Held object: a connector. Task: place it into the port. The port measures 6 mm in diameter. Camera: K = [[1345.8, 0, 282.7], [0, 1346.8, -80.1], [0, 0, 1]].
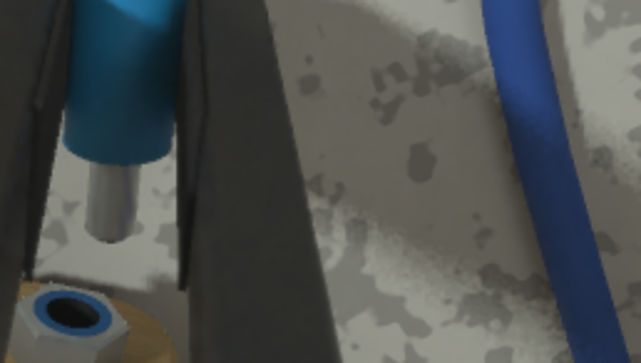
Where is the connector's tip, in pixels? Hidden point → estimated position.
(109, 234)
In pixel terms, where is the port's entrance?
(72, 313)
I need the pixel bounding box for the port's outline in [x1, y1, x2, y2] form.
[45, 297, 100, 329]
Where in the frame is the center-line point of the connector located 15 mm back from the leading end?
(120, 107)
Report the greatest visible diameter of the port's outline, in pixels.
55
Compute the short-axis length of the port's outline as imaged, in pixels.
30
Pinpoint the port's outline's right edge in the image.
(99, 319)
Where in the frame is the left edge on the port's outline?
(46, 306)
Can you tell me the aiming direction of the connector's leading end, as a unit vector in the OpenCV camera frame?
[-0.11, 0.96, 0.25]
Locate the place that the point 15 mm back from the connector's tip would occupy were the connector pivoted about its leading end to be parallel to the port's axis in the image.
(142, 110)
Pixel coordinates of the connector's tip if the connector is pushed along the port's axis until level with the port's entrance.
(91, 305)
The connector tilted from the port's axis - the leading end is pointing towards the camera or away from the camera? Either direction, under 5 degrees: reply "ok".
ok
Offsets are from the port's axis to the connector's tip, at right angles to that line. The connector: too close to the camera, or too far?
Too far
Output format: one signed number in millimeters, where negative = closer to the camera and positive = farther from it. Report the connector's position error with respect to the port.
2
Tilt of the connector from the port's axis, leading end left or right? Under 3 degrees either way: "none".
Right
